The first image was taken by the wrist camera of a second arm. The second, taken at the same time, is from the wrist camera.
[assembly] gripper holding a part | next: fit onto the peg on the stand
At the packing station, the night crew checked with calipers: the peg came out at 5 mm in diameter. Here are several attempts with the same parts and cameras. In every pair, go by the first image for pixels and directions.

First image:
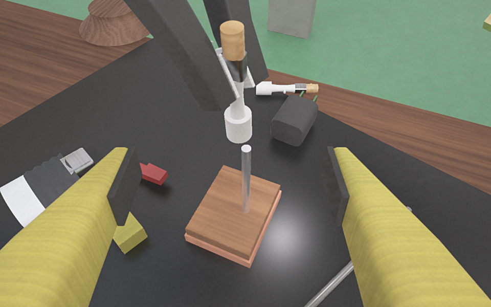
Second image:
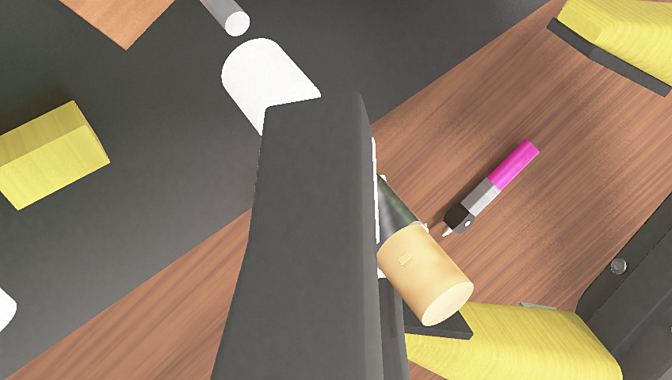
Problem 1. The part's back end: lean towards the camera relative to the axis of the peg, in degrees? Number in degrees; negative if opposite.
2
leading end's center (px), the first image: (239,133)
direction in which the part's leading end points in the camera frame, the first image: [0.03, 0.60, 0.80]

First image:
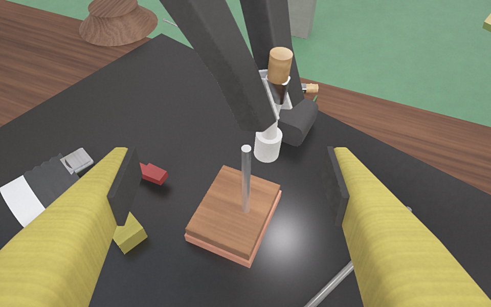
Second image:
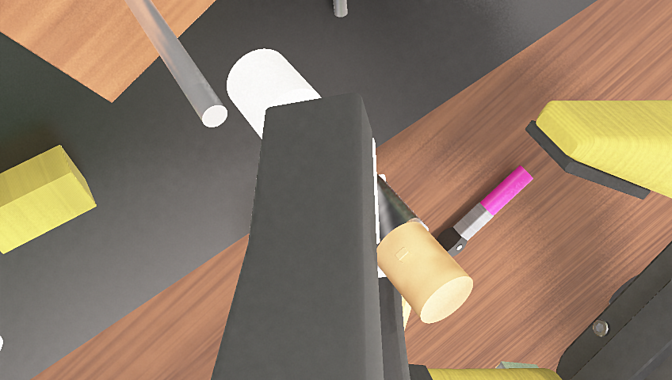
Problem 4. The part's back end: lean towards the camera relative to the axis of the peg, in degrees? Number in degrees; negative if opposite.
-1
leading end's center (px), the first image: (266,153)
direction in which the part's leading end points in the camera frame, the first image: [-0.05, 0.64, 0.77]

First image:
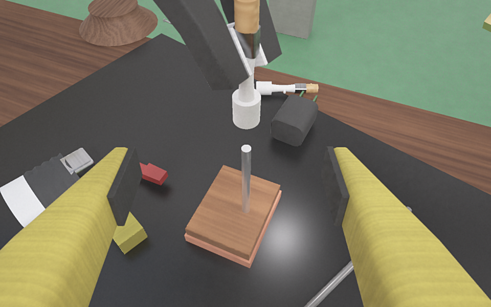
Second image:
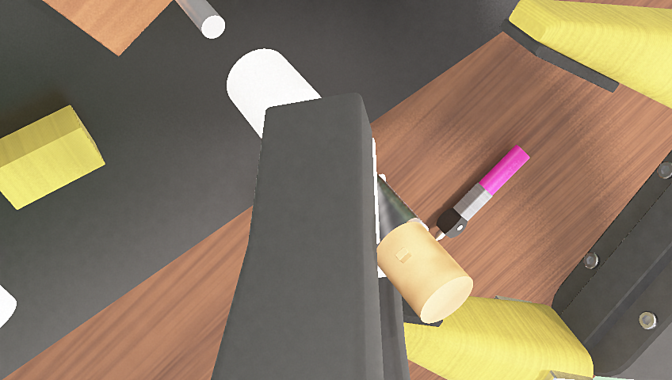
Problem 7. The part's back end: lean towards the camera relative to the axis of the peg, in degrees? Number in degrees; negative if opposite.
0
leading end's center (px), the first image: (246,119)
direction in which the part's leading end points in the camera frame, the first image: [0.00, 0.63, 0.78]

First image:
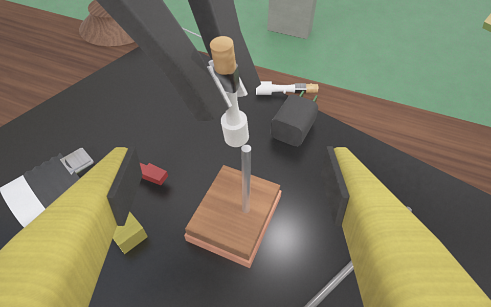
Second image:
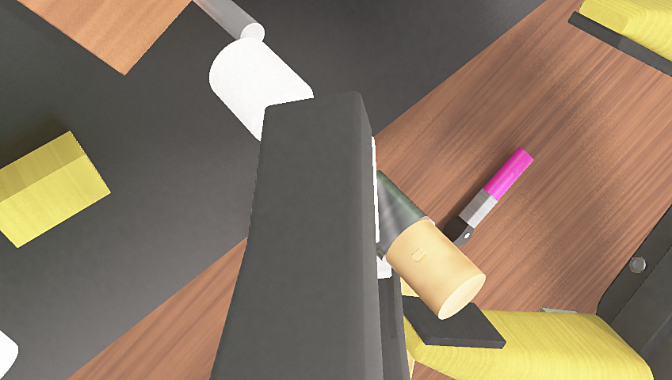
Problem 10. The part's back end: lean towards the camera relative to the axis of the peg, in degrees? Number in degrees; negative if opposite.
5
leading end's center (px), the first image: (236,137)
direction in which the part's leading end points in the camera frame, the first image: [0.08, 0.55, 0.83]

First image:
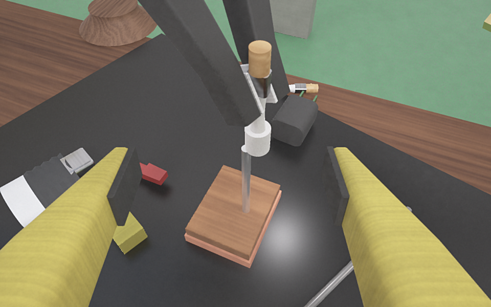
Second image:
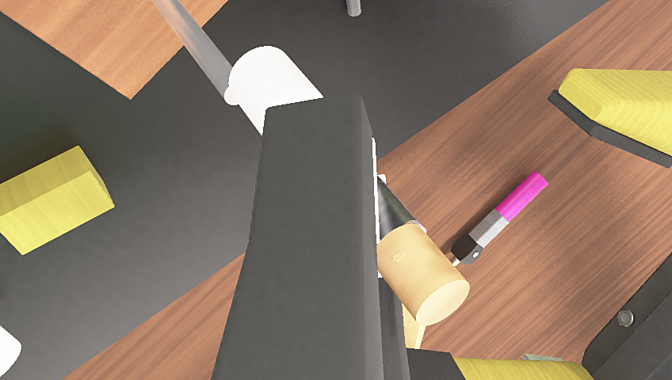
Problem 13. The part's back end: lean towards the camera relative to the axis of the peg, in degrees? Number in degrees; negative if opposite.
0
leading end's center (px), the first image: (257,147)
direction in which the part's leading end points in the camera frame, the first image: [0.01, 0.63, 0.78]
